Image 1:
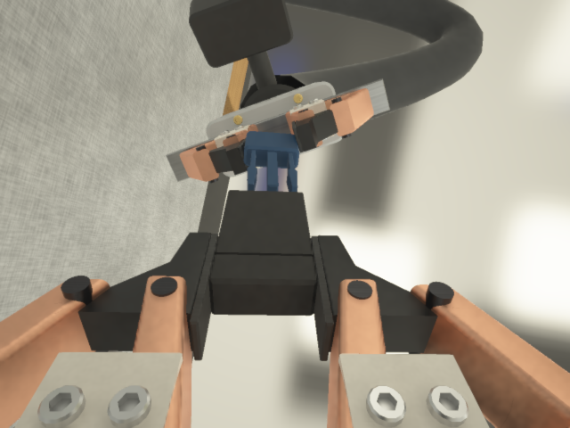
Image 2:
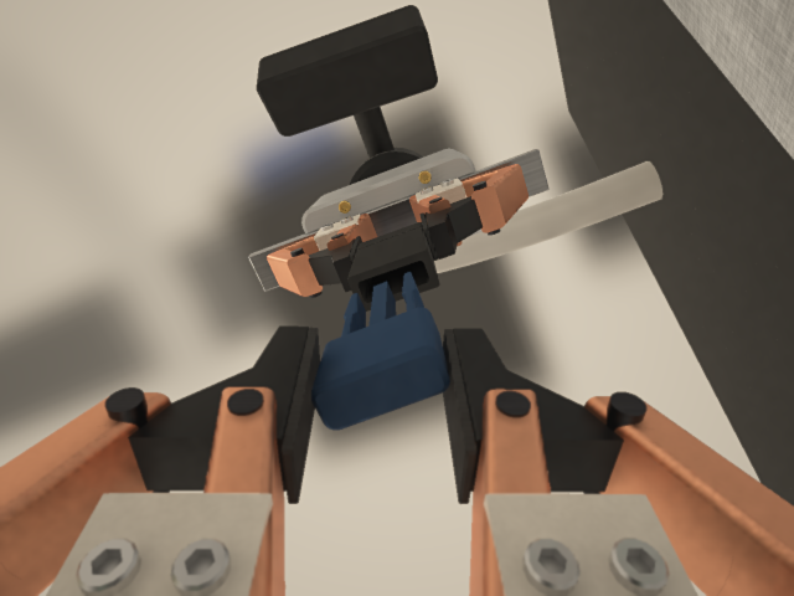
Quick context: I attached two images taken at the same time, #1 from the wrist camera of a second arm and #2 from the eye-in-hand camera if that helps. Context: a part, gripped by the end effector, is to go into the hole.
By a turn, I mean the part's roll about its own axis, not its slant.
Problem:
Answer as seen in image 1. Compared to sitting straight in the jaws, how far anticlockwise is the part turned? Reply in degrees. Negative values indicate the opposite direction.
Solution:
-24
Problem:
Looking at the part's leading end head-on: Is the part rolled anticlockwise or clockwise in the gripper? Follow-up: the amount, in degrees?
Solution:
Clockwise, 24°
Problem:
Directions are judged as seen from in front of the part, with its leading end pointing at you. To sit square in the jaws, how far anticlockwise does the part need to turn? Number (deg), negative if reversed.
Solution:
24
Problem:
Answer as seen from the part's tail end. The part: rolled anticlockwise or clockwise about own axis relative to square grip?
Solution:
Anticlockwise
